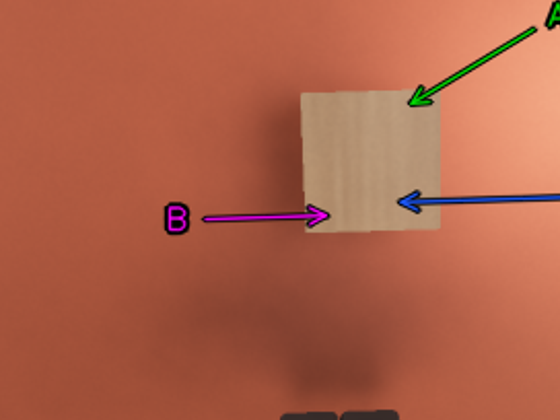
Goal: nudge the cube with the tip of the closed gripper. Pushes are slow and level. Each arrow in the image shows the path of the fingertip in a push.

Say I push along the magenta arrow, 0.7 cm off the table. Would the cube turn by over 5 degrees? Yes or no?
Yes
